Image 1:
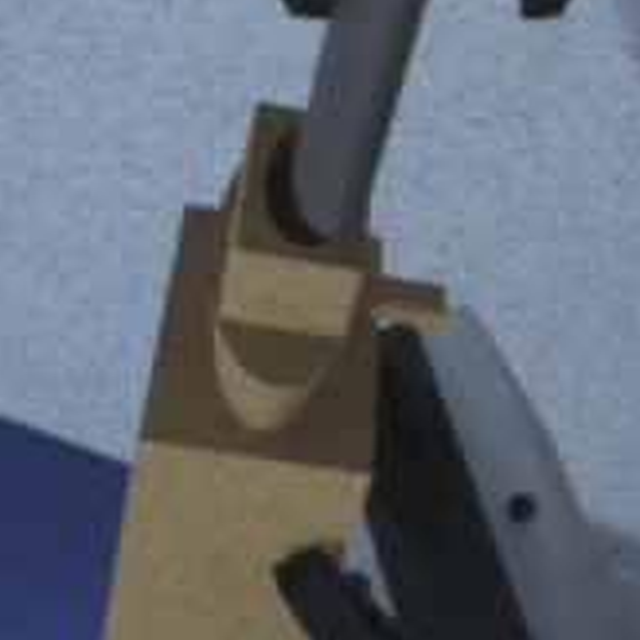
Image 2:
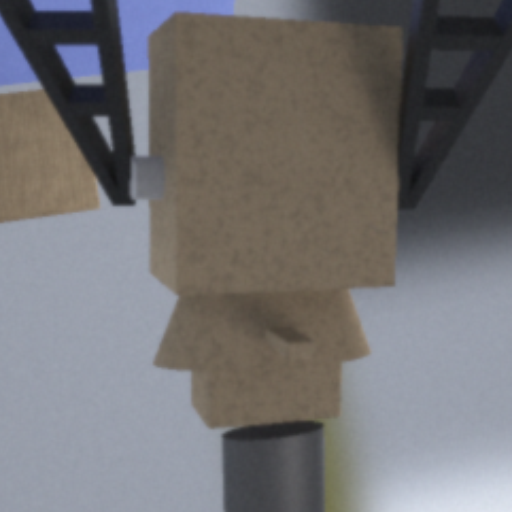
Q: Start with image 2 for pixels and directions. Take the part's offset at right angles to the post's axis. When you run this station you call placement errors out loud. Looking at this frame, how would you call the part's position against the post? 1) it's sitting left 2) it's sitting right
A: 1

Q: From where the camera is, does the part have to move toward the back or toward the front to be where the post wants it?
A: front

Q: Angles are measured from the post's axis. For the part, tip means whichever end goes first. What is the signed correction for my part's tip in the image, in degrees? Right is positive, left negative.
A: 1.8°

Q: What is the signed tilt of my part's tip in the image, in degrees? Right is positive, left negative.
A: -1.8°

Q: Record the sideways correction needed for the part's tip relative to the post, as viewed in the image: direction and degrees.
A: Right, 1.8°
